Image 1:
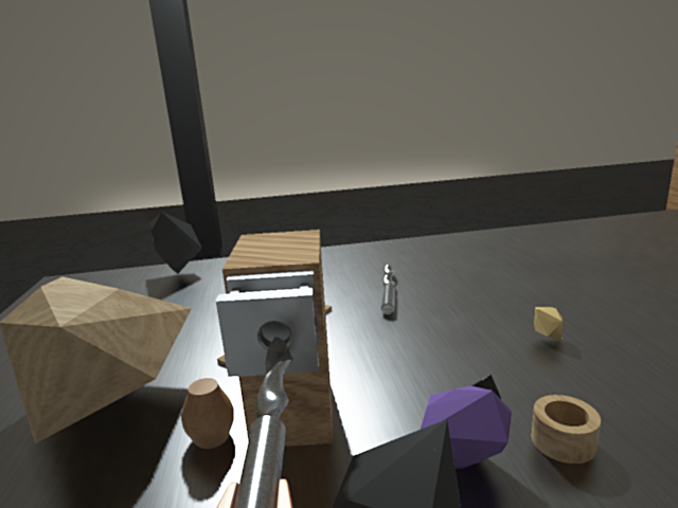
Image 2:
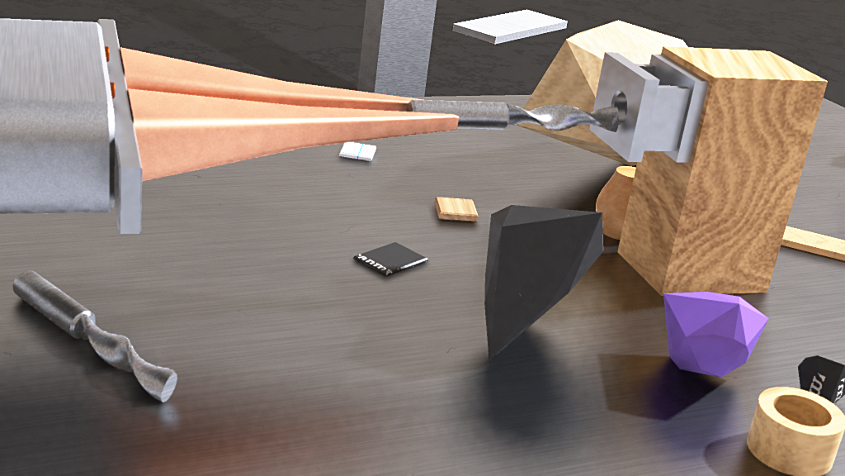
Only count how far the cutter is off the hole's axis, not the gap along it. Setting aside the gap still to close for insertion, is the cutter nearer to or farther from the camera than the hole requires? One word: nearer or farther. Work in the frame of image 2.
nearer
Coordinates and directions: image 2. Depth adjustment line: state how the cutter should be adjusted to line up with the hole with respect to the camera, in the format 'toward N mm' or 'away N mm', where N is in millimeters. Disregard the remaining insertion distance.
away 0.9 mm
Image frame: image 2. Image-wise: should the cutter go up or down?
Up
